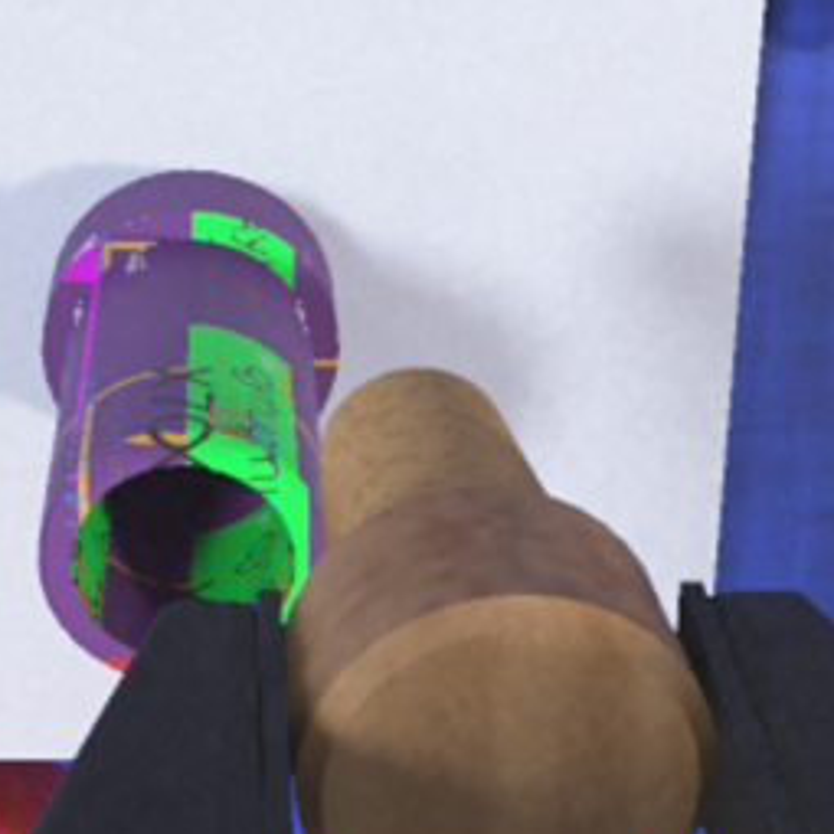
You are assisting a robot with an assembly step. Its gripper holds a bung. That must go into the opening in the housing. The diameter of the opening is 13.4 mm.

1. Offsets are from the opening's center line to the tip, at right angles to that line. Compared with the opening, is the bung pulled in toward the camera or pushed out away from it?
Pulled in
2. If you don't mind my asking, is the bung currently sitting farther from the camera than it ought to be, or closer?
closer
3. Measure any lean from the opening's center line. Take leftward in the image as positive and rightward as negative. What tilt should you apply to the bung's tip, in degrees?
-2.9°
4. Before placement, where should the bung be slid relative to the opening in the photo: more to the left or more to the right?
It should be slid more to the left.
